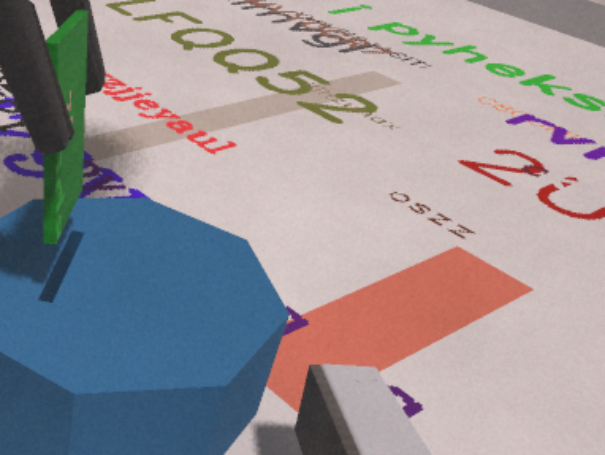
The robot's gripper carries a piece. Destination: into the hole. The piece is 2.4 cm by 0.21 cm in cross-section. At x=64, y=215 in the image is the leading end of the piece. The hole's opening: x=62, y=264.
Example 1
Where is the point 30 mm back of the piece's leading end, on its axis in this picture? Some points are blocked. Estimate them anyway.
x=67, y=38
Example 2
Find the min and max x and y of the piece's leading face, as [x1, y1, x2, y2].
[43, 189, 82, 245]
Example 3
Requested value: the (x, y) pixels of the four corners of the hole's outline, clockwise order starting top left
x=72, y=230, x=84, y=232, x=52, y=303, x=37, y=300
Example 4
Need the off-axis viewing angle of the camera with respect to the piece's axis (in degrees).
65 degrees
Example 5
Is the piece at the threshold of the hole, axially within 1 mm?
No
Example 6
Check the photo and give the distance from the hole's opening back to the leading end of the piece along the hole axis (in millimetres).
9.9 mm
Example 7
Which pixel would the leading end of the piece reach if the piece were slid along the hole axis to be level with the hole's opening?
x=61, y=261
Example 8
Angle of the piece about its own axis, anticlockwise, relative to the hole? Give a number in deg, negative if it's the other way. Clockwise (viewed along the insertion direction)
3
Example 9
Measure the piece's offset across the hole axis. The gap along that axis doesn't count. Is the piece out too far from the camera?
Yes
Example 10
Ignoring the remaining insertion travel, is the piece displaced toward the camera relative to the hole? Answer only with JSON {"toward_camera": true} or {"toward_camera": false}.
{"toward_camera": false}
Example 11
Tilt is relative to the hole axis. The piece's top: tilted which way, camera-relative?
Away from the camera.
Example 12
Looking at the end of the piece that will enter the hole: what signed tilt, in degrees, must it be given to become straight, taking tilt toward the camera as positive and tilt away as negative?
-6°
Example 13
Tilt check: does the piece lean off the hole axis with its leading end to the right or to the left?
Right
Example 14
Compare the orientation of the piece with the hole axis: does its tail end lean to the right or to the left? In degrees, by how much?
Left, 3 degrees
